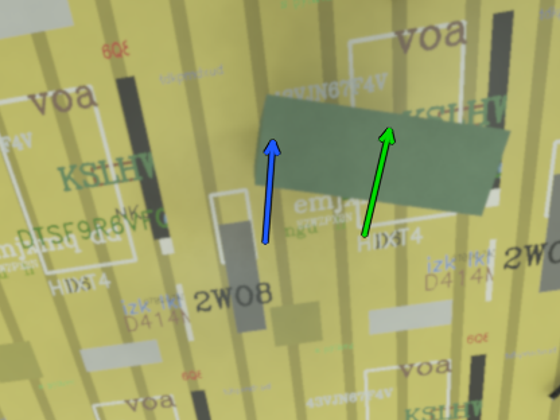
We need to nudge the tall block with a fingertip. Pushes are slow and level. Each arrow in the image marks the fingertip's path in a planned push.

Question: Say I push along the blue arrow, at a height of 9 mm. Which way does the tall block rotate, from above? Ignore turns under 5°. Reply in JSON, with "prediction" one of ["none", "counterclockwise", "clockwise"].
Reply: {"prediction": "clockwise"}
